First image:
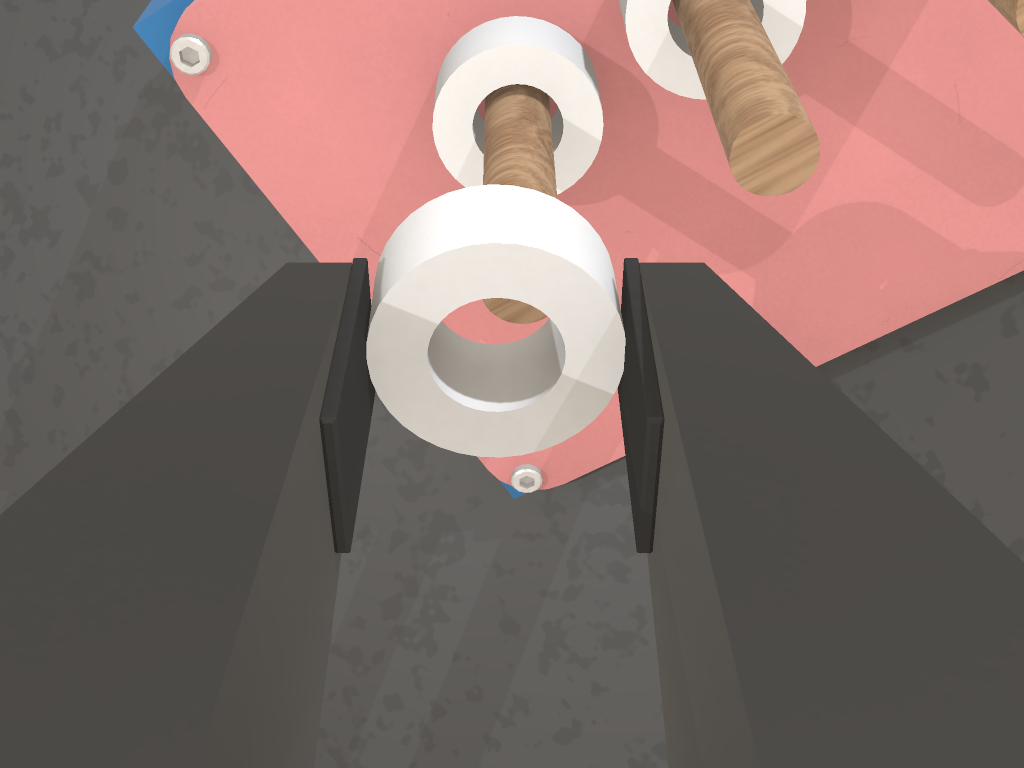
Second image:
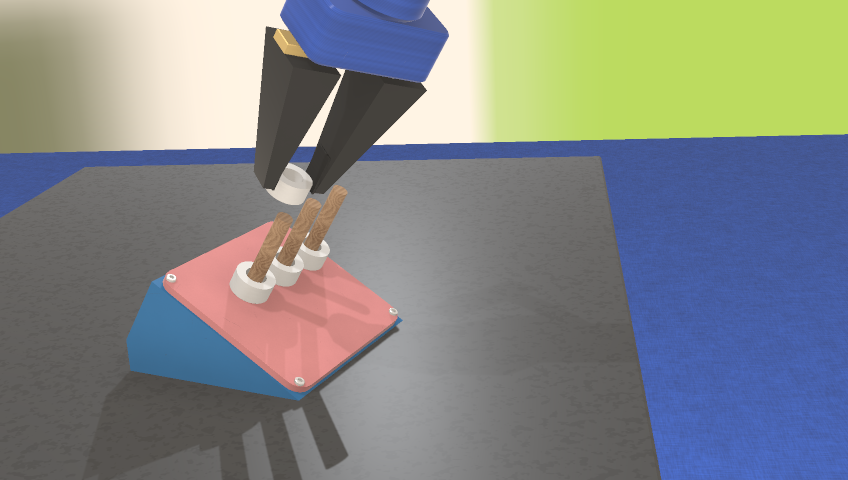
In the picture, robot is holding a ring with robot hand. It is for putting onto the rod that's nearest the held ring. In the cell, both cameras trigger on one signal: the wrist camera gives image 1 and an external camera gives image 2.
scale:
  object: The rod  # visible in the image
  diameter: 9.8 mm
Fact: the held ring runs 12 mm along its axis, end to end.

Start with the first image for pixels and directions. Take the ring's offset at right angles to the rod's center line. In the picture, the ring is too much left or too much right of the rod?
Too much left
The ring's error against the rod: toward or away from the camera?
Toward
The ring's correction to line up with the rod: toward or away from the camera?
Away
